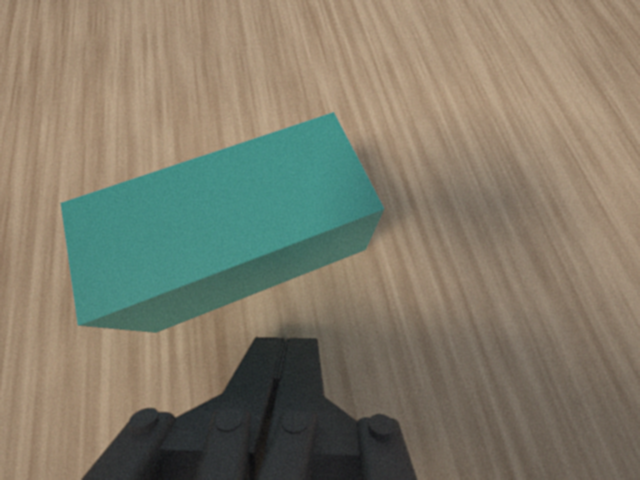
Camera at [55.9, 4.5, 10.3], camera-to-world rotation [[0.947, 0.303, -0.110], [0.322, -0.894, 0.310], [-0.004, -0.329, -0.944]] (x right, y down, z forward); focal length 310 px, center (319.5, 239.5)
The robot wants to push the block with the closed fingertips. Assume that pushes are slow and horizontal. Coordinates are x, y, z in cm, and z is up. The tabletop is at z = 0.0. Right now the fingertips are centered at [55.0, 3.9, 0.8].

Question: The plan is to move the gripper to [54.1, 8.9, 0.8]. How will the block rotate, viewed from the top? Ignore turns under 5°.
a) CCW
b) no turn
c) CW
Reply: a

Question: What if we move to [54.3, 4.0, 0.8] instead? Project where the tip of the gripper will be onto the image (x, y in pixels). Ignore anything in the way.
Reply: [264, 345]

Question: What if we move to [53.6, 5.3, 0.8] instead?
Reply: [256, 294]
